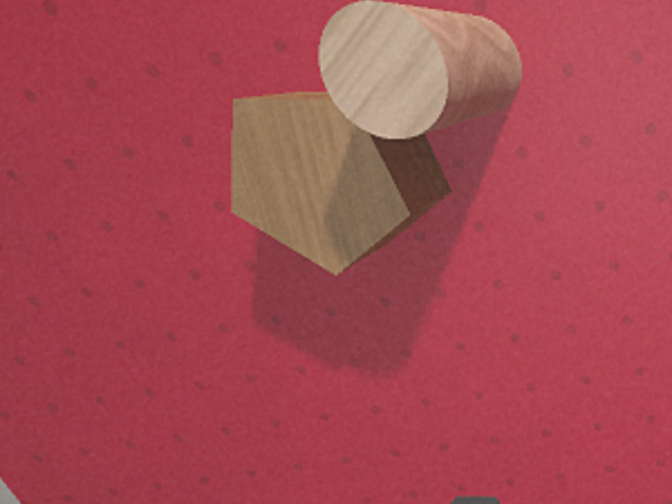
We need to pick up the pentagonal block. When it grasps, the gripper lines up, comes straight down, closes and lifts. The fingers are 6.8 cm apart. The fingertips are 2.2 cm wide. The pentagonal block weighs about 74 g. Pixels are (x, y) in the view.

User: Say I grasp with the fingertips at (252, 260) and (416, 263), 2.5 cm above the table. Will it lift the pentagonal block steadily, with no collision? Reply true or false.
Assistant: false
